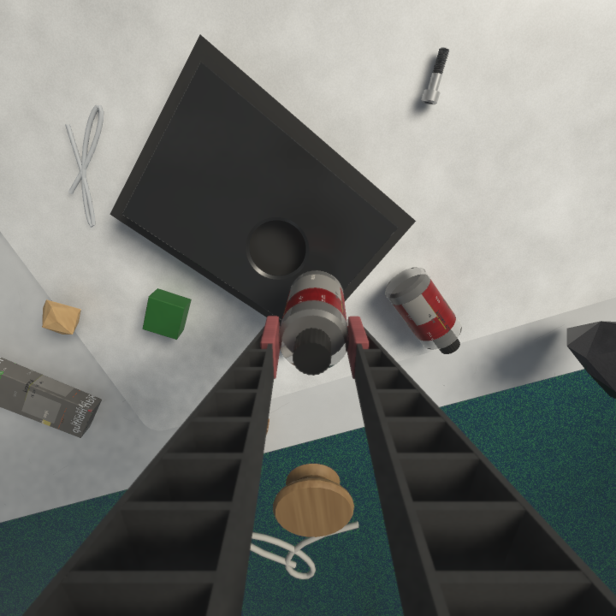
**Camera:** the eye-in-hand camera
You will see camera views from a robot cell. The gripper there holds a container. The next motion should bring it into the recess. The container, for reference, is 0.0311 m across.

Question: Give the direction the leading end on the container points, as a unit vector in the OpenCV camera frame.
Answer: [0.06, -0.41, 0.91]
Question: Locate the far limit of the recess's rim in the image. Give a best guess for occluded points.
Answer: [275, 276]
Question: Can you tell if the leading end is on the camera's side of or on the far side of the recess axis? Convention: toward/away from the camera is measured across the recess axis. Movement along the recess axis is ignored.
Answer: far side
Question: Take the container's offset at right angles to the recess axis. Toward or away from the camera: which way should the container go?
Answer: Toward the camera
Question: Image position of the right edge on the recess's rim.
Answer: [305, 252]
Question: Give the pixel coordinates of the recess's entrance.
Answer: [277, 249]
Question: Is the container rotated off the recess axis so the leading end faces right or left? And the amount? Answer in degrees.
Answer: right, 3°
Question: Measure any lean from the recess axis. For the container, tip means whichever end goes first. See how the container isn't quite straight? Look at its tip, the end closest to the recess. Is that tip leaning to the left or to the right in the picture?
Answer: Right
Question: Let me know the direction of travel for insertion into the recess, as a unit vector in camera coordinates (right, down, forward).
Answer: [0.00, -0.41, 0.91]
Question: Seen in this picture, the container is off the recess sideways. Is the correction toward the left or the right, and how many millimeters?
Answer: Toward the left, 25.4 mm
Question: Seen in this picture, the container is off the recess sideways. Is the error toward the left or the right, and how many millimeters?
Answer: Toward the right, 25.4 mm
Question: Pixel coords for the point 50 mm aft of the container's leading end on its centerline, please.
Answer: [313, 337]
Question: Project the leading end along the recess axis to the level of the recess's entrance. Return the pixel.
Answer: [315, 283]
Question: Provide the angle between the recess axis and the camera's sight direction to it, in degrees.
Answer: 15°
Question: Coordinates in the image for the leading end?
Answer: [316, 294]
